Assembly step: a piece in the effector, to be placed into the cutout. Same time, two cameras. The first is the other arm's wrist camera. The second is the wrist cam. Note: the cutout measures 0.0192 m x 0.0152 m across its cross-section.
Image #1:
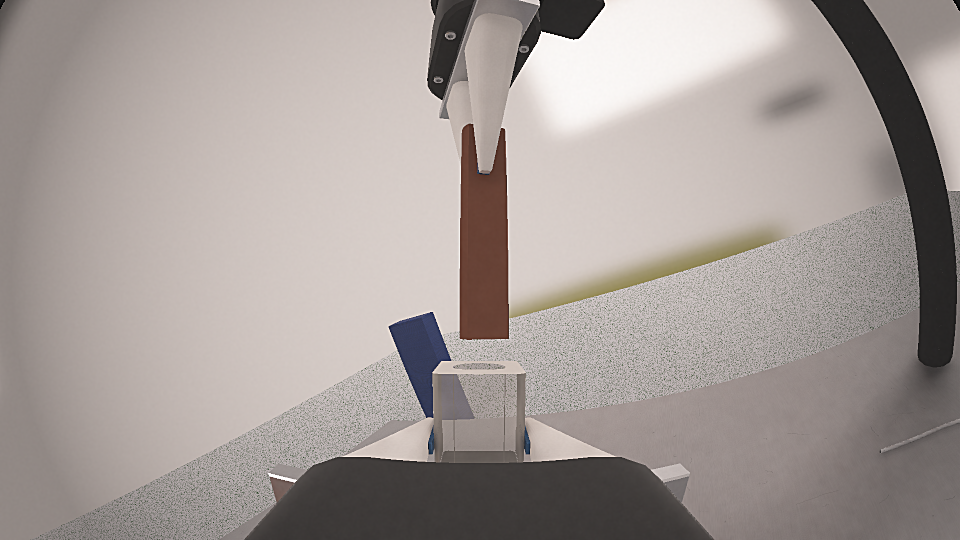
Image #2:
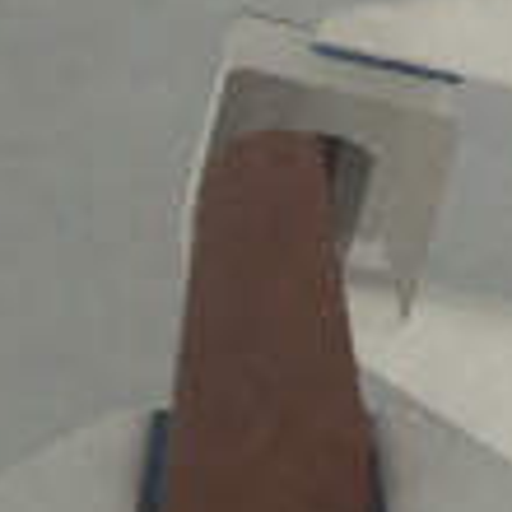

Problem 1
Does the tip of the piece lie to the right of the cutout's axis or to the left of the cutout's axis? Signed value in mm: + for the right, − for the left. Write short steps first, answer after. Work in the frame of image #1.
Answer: Tip at x=484, y=338, cutout at x=479, y=366
Gap along the axis ≈ 10.1 mm
Pushed straight in, it lands at x=484, y=364
Its miss has a component of 4.9 px to the right
Scale that way ≈ 2.68 px/mm
Offset = 4.9 / 2.68 = 1.8 mm
=> 1.8
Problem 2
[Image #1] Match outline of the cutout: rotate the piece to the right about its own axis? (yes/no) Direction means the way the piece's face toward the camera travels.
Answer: No
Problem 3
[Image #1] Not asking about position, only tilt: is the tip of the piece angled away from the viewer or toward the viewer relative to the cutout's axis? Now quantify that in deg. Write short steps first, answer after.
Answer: Tip at x=484, y=338
50 mm back along its center line: x=483, y=210
If it were straight, that would be at x=483, y=210
The difference has a component of 0.0 px toward the viewer
At about 0.74 px/mm, that's 0.0 / 0.74 = 0.0 mm
Its tail end leans asin(0.0 / 50) = 0° that way
=> 0 degrees
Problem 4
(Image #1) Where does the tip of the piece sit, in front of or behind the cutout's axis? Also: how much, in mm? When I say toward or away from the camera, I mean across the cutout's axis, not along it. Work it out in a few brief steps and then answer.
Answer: Image #1: tip at x=484, y=338, cutout at x=479, y=366
Image #2: tip at x=275, y=203, cutout at x=317, y=205
Let g be the gap along the axis, d the offset away from image #1's camera, and s the offset to the right in image #1
s ≈ 1.8 mm
In image #1 it looks 10.9 mm out along the axis: 0.99 g + 0.16 d = 10.9
In image #2 it looks -4.9 mm across the axis (right is positive): -0.93 d + 0.38 s = -4.9
Solving: g = 10.0 mm, d = 6.0 mm
=> Behind, 6.0 mm
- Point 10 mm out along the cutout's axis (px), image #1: x=479, y=339
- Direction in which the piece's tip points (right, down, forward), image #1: [0.00, 0.99, -0.11]
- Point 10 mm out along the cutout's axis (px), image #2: x=320, y=228
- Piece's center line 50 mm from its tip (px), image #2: x=282, y=356
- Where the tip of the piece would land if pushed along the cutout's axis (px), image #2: x=275, y=180
